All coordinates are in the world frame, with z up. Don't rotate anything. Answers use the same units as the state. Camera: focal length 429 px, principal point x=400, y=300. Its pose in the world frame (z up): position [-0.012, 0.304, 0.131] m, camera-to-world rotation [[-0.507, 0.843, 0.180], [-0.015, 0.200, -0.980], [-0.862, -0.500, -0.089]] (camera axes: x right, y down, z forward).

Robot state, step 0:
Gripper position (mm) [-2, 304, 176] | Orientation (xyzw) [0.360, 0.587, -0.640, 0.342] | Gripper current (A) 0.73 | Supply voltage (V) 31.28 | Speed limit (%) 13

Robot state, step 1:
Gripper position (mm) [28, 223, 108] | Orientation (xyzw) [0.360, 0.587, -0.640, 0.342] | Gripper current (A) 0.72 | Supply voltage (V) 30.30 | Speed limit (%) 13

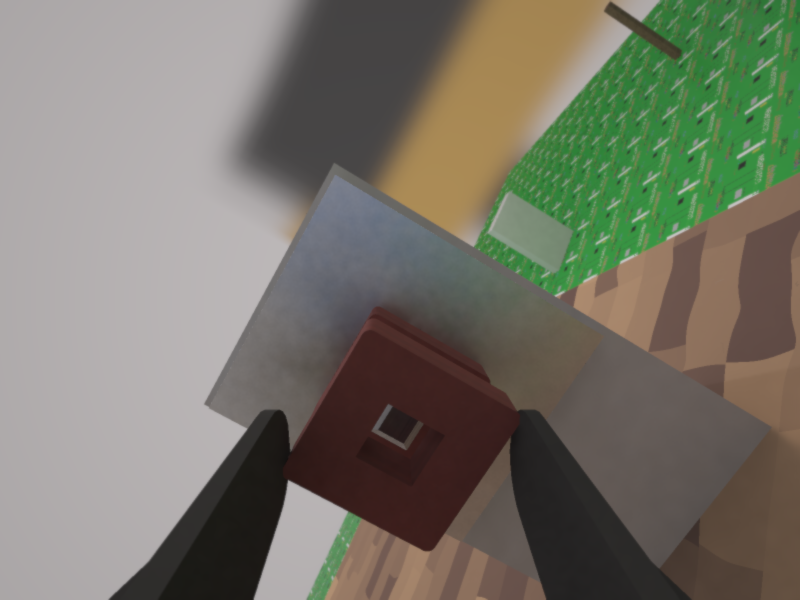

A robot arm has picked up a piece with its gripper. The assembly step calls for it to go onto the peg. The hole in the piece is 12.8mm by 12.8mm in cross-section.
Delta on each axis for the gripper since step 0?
[30, -81, -68]

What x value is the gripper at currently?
28

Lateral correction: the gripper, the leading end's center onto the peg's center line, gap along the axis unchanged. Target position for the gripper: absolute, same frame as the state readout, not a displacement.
[30, 223, 107]
